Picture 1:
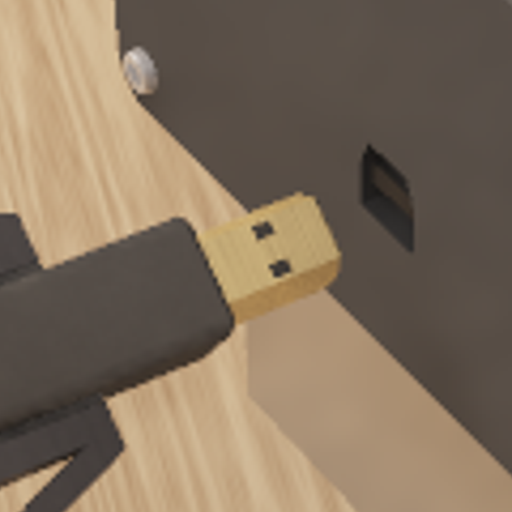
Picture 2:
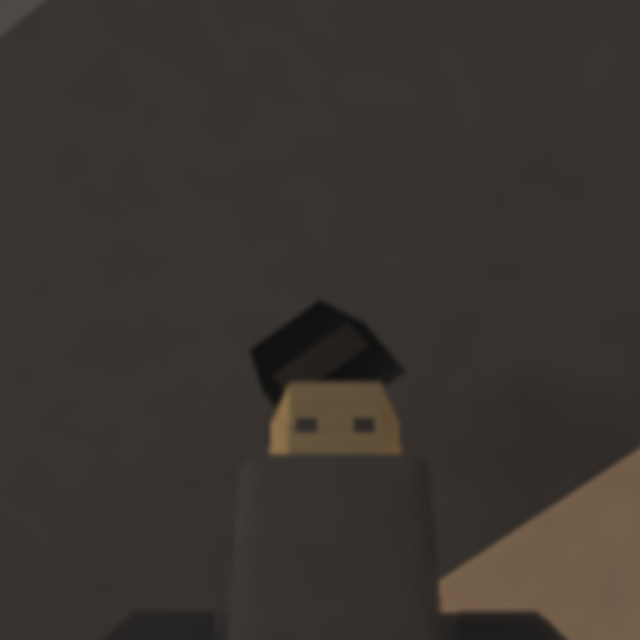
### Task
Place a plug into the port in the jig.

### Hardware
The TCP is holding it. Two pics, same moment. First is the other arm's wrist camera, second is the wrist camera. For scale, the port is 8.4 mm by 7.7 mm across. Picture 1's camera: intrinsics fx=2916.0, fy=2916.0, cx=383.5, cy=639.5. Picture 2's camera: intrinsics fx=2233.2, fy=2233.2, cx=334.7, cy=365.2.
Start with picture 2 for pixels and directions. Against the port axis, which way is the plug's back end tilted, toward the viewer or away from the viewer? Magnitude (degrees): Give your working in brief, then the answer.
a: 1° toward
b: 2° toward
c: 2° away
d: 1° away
If it were straight, the plug would be seen about 28° from end-on
It's seen about 30° from end-on
Its back end leans 30 - 28 = 2° away from the viewer, so its tip points toward the viewer
Final answer: c
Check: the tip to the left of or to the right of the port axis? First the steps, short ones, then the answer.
Tip at (335, 431), port at (320, 366)
Gap along the axis ≈ 7.5 mm
Pushed straight in, it lands at (332, 377)
Its miss has a component of 11.5 px to the right
Scale that way ≈ 15.14 px/mm
Offset = 11.5 / 15.14 = 0.8 mm
Final answer: right
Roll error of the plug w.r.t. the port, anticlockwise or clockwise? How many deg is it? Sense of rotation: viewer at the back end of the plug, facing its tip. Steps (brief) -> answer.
Across its tip, its midline runs from (271, 431) to (398, 431)
Matched to the port, that would run from (285, 464) to (385, 397)
So it's rolled about 38° clockwise
Final answer: clockwise, 38°
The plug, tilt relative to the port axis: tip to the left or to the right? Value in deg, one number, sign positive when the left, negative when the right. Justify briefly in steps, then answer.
Tip at (335, 431)
20 mm back along its center line: (335, 611)
If it were straight, that would be at (344, 603)
The difference has a component of 9.5 px to the left
At about 18.12 px/mm, that's 9.5 / 18.12 = 0.5 mm
Its back end leans asin(0.5 / 20) = 1° that way, so its tip points to the right
Final answer: -1
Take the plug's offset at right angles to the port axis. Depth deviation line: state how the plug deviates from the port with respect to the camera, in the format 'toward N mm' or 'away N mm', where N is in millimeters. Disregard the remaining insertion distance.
away 0.9 mm
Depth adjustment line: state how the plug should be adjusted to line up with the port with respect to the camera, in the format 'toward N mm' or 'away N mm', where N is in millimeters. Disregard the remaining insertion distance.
toward 0.9 mm
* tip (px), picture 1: (316, 237)
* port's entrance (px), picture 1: (386, 195)
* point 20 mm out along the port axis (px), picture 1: (192, 279)
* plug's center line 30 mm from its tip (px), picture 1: (7, 363)
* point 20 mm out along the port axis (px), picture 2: (326, 520)
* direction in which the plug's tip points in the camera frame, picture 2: [0.00, -0.47, 0.88]
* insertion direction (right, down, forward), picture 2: [-0.03, -0.45, 0.89]
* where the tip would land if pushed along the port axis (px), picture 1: (387, 206)
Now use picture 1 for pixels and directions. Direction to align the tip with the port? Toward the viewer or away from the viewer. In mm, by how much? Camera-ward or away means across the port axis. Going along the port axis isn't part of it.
toward, 0.7 mm
